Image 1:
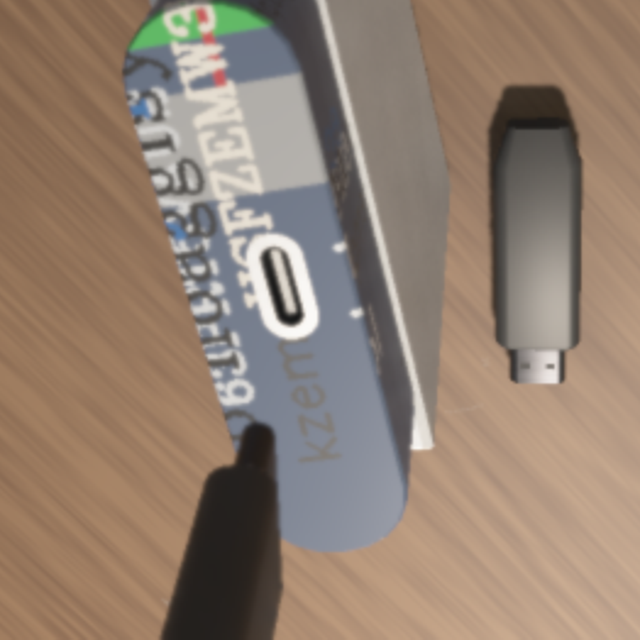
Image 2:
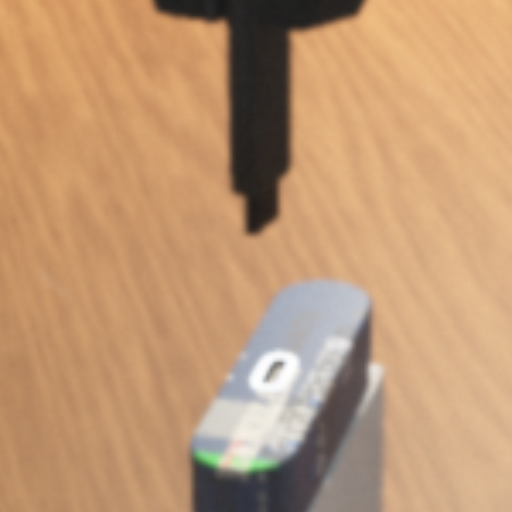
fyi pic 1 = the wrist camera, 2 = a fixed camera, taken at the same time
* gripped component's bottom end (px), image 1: (260, 465)
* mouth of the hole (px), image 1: (282, 286)
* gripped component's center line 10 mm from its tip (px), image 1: (237, 564)
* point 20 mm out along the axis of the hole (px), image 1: (245, 429)
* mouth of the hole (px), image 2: (274, 371)
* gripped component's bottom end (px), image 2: (262, 225)
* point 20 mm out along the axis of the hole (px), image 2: (272, 251)
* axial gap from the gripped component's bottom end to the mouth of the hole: 24 mm
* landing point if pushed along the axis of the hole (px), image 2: (264, 368)
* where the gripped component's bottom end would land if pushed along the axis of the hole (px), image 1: (302, 289)
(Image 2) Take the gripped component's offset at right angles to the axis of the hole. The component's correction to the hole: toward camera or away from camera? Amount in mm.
Toward camera, 1 mm.
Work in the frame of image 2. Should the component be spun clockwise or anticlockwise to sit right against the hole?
anticlockwise
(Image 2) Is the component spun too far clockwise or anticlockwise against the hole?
clockwise
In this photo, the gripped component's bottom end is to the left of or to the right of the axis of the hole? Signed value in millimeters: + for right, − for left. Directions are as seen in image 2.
-1
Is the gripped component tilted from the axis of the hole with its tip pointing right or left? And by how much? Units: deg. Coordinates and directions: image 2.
0°
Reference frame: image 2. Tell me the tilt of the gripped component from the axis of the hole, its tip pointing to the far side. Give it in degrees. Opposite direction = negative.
0
